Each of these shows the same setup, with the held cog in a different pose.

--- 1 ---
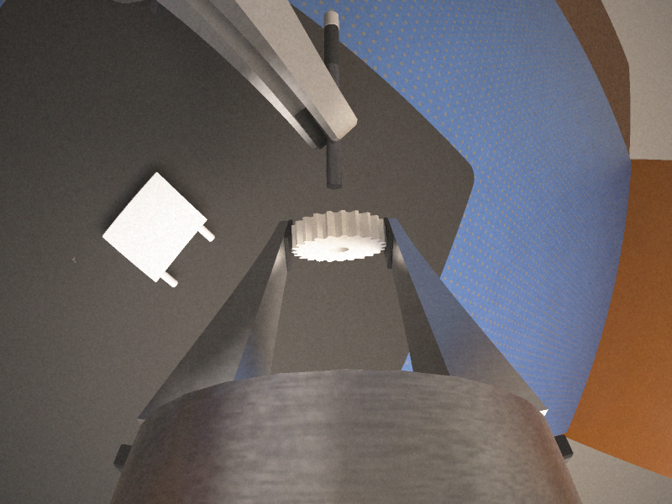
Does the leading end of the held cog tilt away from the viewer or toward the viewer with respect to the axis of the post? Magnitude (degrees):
away, 4°
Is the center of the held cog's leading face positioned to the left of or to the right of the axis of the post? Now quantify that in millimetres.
right, 1.1 mm
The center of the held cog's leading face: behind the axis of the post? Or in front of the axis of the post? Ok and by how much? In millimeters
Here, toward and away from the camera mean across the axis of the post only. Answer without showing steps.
behind, 11.8 mm
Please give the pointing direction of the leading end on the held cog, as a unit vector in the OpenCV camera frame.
[-0.06, -0.96, 0.26]

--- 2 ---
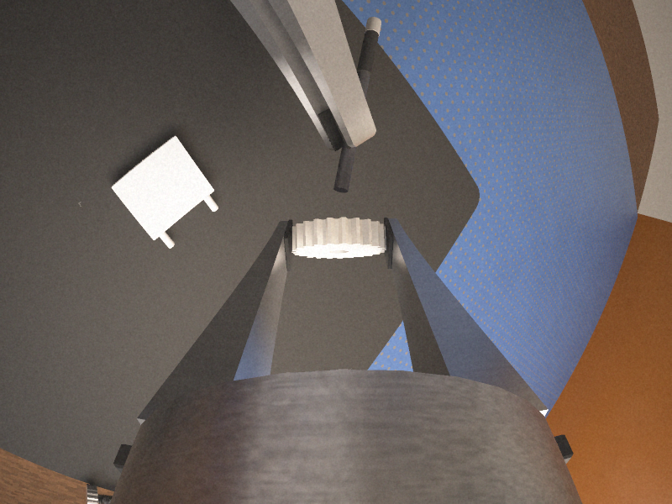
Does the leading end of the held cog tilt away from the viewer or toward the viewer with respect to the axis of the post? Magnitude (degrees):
away, 1°
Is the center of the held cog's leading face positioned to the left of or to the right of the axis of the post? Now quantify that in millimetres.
right, 2.1 mm
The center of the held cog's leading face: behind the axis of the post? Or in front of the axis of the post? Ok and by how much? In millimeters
behind, 4.1 mm
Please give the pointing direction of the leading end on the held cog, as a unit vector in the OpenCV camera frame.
[-0.02, -0.99, 0.16]

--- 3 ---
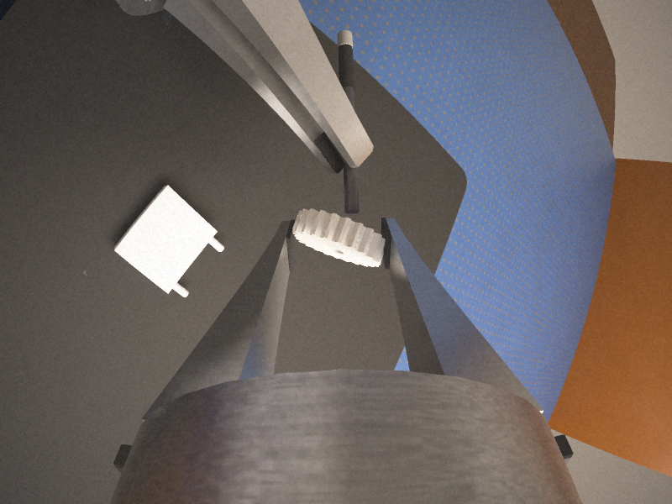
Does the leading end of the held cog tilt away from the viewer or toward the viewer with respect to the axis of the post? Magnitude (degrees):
away, 2°
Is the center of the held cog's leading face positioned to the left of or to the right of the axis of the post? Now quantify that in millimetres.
left, 4.2 mm
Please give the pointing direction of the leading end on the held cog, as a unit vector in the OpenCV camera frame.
[0.34, -0.93, 0.16]

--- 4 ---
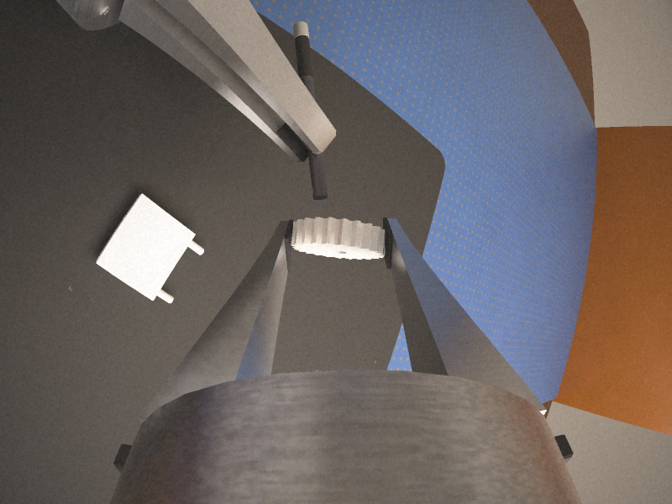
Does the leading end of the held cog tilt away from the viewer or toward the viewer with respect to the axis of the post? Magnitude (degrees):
0°
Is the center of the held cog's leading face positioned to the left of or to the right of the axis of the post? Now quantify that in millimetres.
right, 6.4 mm
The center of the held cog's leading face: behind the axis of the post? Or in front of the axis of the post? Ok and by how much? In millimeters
behind, 1.8 mm
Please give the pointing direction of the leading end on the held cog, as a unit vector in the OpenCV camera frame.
[0.10, -0.98, 0.14]

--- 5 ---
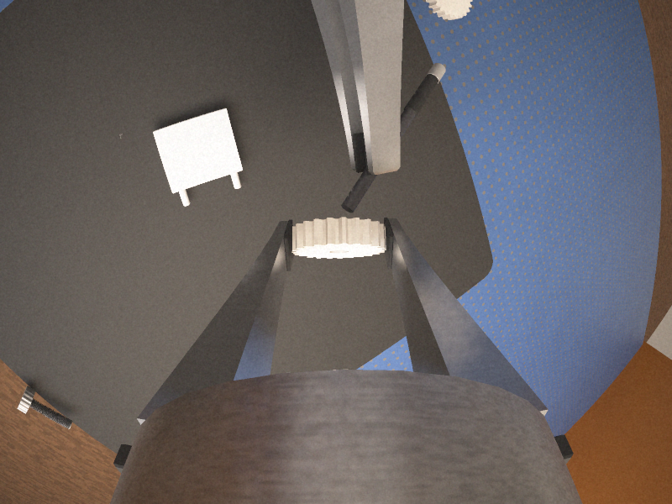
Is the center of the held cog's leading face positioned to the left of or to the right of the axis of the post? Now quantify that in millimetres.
right, 1.5 mm
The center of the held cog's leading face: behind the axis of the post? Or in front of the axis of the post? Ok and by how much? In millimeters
in front, 4.5 mm
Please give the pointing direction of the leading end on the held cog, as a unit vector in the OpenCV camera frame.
[-0.02, -0.99, 0.16]

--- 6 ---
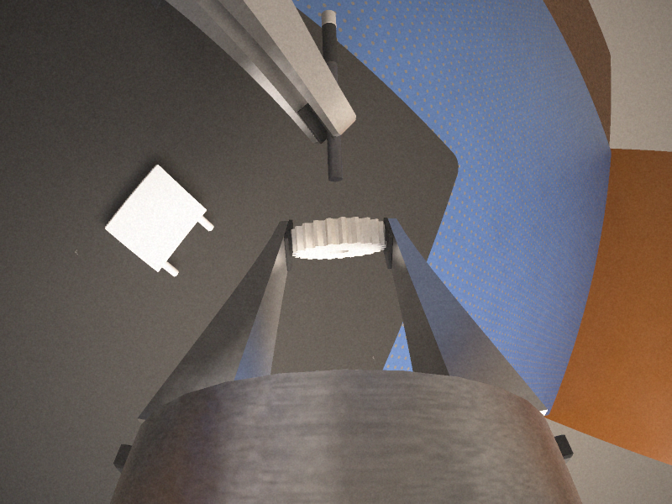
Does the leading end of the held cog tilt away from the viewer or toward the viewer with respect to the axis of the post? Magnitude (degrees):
0°
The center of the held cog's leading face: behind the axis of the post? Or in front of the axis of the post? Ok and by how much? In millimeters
behind, 2.3 mm
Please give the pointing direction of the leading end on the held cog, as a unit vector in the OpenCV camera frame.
[-0.08, -0.98, 0.16]

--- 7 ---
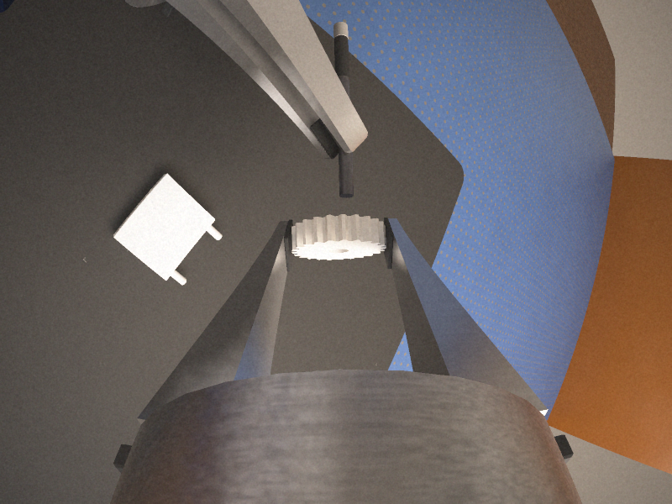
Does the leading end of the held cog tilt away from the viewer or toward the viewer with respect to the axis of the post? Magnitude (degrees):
away, 3°
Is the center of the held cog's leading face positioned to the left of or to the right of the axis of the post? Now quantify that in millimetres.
left, 4.1 mm
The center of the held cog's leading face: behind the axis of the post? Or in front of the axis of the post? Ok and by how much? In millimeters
in front, 1.1 mm
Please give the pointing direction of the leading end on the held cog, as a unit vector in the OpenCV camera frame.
[-0.05, -0.98, 0.20]

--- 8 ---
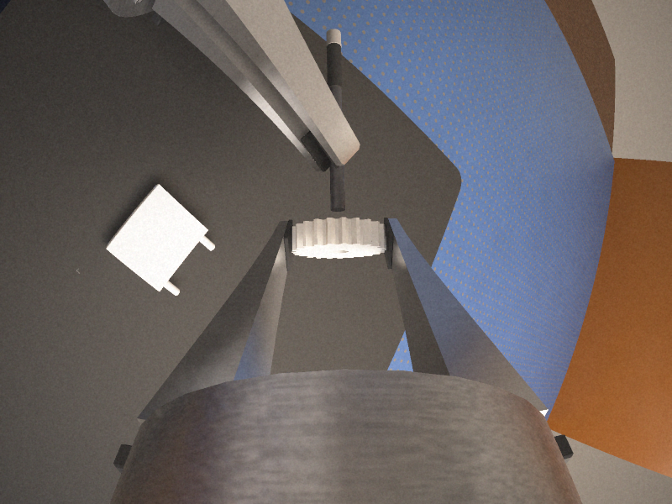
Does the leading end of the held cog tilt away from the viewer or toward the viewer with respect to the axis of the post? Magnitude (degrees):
0°
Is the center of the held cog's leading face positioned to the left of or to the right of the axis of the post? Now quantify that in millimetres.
0.0 mm
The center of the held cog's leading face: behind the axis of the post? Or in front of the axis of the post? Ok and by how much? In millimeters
0.0 mm
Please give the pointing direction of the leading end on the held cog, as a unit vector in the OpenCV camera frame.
[-0.02, -0.99, 0.16]
